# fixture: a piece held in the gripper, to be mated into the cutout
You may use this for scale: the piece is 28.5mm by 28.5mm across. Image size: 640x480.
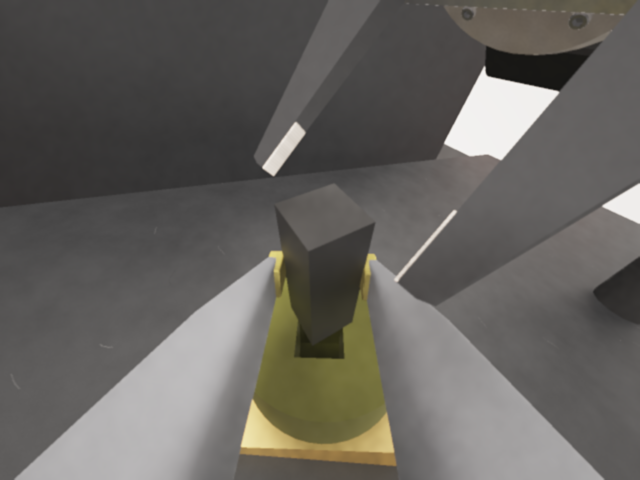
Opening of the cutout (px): [319, 334]
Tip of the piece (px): [320, 314]
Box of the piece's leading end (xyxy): [291, 288, 352, 345]
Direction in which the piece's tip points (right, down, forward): [-0.01, 0.68, 0.73]
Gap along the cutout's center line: 13 mm
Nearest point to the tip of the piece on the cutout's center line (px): [320, 323]
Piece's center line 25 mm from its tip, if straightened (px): [321, 289]
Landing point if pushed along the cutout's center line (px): [320, 325]

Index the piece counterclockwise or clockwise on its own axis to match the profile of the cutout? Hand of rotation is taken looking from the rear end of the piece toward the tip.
Clockwise

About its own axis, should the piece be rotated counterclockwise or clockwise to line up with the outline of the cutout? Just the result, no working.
Clockwise

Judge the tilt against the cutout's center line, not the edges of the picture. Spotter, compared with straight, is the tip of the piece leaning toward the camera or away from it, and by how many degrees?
Away from the camera, 7.5°

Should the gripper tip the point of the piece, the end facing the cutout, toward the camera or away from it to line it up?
Toward the camera

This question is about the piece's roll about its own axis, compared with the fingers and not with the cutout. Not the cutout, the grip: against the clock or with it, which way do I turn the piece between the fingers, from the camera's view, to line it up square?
with

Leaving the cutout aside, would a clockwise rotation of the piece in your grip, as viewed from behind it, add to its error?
No

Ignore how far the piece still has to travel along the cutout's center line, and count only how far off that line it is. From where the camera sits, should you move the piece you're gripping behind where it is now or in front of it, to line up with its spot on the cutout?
In front

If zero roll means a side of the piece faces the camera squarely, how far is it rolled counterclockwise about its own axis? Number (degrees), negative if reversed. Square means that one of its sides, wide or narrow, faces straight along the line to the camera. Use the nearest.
+31.7
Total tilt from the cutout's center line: 7.5°
